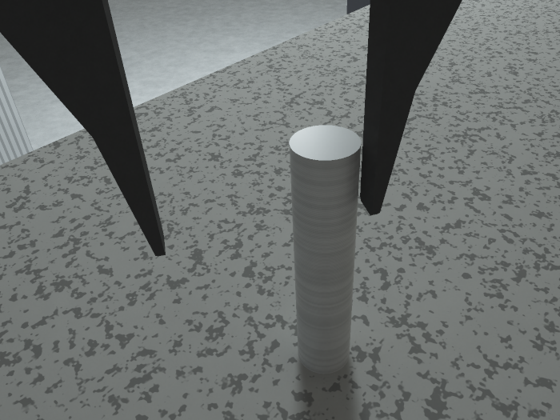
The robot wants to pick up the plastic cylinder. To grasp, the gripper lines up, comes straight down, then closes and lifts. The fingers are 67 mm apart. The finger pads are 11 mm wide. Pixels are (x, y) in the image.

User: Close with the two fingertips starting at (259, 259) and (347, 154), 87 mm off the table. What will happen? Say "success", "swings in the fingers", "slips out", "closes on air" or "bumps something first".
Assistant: success
